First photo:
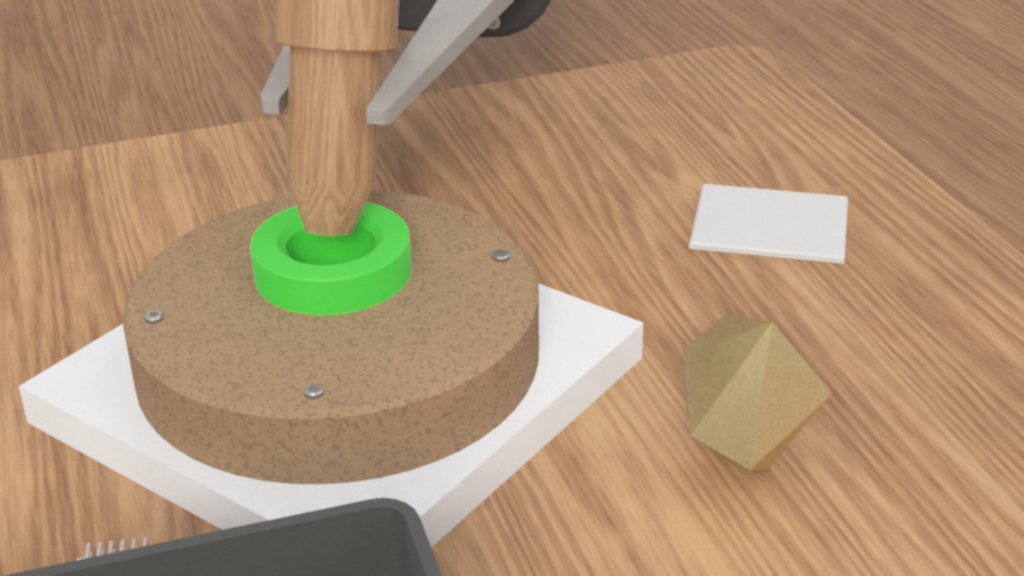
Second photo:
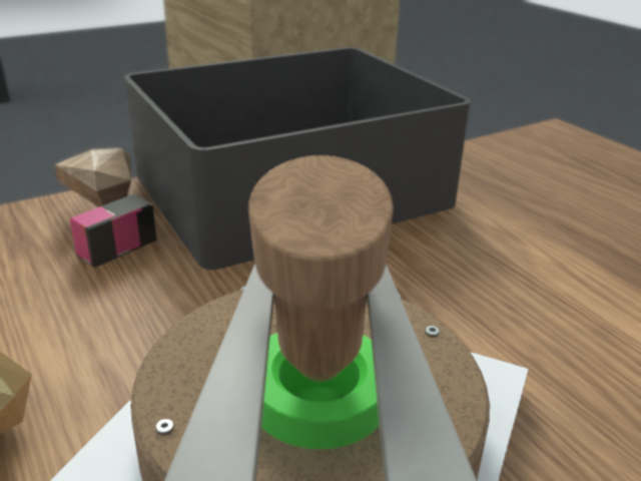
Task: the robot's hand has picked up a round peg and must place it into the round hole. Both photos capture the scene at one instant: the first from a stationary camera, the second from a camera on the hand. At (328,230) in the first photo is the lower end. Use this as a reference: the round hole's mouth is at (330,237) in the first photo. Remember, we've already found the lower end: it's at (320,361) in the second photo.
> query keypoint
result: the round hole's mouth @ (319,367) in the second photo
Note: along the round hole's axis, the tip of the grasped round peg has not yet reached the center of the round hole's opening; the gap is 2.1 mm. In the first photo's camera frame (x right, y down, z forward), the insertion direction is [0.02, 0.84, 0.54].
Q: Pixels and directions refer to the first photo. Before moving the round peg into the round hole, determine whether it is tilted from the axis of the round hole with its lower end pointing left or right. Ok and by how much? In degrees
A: left, 8°

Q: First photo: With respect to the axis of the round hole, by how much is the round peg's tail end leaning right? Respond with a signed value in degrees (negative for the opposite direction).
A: 8

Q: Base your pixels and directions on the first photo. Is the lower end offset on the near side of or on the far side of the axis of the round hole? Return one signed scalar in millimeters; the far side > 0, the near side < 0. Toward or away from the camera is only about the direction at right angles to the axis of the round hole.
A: 0.1

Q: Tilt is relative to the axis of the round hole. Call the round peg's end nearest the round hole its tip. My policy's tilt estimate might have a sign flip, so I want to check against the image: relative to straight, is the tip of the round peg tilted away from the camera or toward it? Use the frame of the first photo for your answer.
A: The tip is tilted toward the camera.
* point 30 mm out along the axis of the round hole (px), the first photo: (319,131)
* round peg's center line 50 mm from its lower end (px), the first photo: (336,31)
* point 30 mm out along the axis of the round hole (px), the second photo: (322,278)
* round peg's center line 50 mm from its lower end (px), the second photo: (320,246)
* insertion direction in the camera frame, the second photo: [-0.02, 0.86, 0.51]
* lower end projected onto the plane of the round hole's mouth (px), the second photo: (320,367)
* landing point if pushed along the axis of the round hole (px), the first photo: (329,237)
